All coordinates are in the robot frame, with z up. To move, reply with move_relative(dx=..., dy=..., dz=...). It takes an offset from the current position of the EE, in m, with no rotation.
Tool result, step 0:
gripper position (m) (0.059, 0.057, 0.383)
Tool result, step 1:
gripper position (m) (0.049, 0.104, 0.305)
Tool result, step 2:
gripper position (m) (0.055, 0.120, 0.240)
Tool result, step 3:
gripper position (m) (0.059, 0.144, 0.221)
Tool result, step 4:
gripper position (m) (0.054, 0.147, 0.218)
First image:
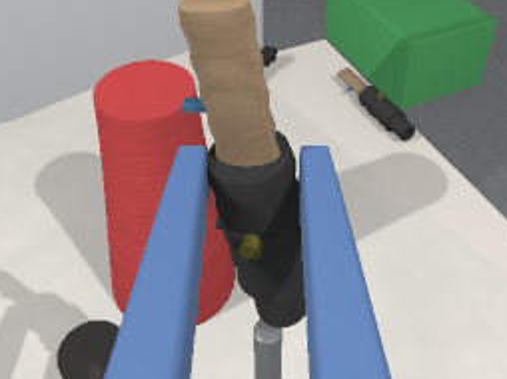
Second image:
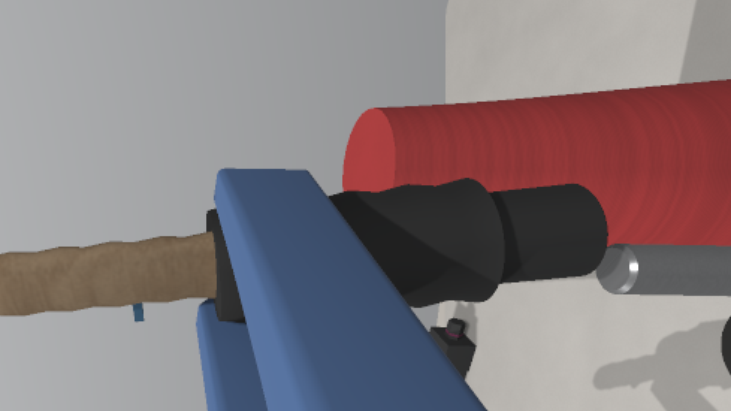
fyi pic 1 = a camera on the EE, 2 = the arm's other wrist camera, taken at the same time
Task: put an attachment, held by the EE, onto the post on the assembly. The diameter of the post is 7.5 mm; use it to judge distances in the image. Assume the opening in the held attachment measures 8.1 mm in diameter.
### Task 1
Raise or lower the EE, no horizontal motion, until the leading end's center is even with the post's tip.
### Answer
move_relative(dx=0.000, dy=0.000, dz=-0.005)
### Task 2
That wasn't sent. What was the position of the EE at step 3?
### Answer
(0.059, 0.144, 0.221)
